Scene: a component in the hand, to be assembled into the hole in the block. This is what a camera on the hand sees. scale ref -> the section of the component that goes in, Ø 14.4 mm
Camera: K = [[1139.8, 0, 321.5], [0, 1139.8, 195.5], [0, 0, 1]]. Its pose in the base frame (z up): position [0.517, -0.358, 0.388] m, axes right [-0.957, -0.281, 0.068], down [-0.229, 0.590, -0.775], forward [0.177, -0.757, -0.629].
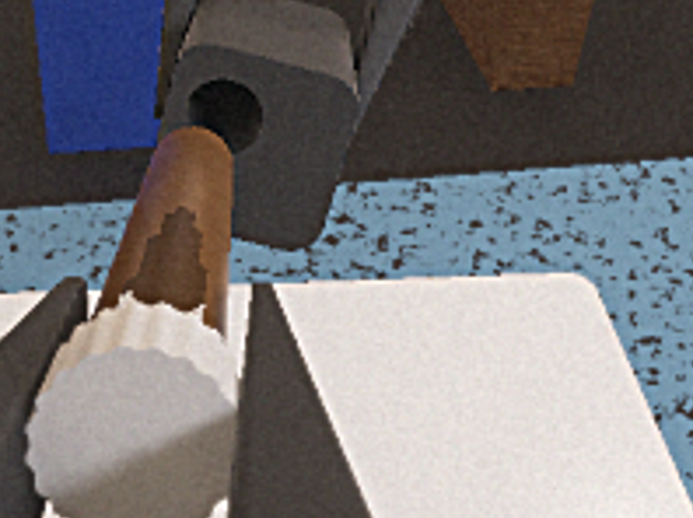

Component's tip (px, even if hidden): (192,165)
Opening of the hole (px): (223,117)
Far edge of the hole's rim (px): (214,153)
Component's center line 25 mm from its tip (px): (186,199)
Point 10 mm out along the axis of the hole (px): (219,135)
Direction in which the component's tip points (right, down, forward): [-0.07, -0.24, 0.97]
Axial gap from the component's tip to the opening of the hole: 16.1 mm
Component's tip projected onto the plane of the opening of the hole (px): (200,135)

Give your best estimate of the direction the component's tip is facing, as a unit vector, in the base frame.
[0.29, -0.85, -0.43]

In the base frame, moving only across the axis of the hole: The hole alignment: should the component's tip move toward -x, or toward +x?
-x

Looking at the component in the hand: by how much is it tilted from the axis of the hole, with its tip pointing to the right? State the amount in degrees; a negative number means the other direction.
-1

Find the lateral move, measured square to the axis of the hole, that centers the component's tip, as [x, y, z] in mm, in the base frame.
[-3.8, -2.2, 3.7]

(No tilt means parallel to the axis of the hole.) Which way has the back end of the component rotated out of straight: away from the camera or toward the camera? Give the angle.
Toward the camera, 9°

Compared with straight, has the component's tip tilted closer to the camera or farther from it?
Farther from the camera.

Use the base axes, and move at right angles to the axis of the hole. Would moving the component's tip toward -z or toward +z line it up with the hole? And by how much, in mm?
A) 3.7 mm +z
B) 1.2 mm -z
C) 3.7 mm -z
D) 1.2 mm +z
A

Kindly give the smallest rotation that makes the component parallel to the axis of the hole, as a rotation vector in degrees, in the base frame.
[-9, -2, -2]

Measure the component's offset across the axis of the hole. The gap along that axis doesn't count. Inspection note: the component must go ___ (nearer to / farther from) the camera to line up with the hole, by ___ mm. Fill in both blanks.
Nearer to, 4.6 mm

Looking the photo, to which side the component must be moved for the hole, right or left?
Right
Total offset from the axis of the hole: 5.8 mm
